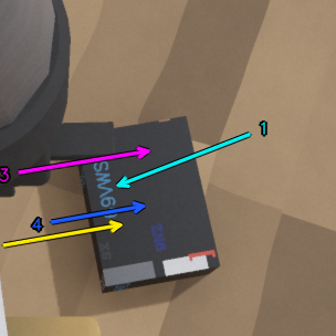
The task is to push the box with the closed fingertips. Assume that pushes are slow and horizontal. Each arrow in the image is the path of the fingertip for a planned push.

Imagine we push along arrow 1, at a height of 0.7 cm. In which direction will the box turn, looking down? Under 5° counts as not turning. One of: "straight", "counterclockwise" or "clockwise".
counterclockwise

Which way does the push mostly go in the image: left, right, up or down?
left
